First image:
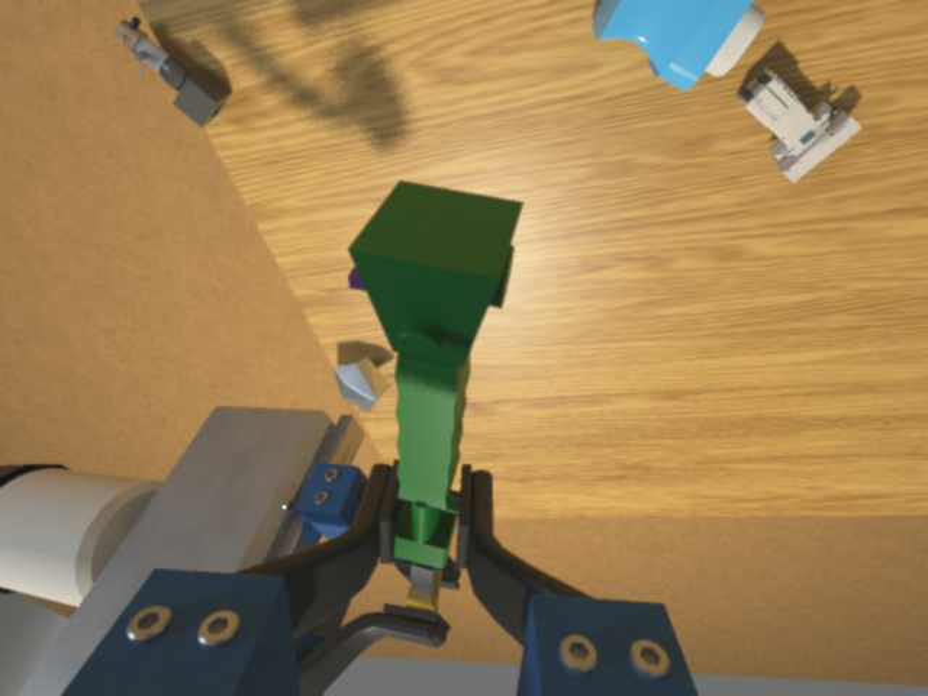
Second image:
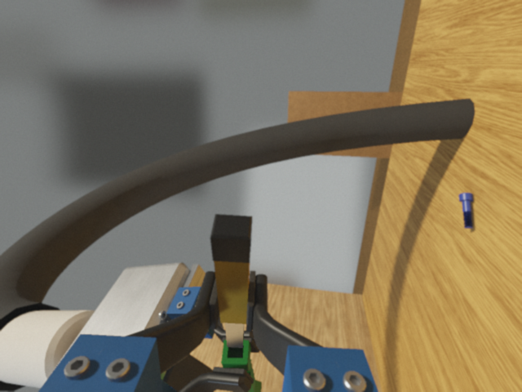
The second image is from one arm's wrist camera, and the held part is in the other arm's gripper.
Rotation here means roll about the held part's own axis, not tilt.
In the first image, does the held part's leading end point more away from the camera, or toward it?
Away
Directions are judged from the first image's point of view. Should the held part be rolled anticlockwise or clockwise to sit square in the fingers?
Anticlockwise
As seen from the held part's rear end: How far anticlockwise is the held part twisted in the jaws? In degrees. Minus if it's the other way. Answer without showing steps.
-9.9
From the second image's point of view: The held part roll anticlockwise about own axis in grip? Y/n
Yes
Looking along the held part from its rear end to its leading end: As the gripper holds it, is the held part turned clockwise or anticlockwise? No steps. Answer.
Clockwise
